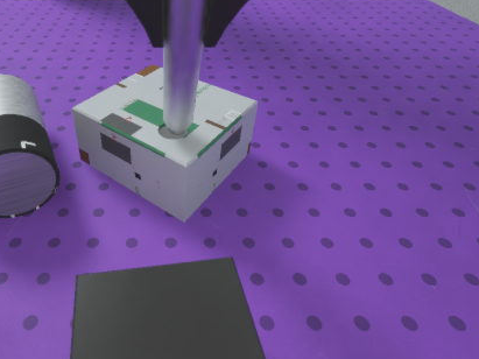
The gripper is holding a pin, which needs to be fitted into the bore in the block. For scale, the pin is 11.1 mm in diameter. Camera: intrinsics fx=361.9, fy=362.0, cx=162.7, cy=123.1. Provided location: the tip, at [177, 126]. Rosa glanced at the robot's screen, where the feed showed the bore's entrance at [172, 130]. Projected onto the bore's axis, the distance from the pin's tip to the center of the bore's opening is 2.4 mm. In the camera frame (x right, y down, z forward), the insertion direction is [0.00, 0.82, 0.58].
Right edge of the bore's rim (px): [187, 130]
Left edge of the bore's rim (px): [157, 130]
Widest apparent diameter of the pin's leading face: 20 px
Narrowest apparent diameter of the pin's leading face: 17 px
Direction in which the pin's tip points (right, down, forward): [0.00, 0.56, 0.83]
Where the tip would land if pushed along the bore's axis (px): [177, 131]

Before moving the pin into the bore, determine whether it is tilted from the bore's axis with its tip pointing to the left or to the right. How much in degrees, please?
Left, 1°

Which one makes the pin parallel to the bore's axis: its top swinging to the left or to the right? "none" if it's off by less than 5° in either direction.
none

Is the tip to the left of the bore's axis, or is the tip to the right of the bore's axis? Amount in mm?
Right, 1.8 mm

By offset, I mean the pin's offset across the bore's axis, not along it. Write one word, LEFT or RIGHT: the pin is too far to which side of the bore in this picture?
RIGHT

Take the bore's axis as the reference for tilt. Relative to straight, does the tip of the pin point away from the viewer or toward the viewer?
away
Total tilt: 21°
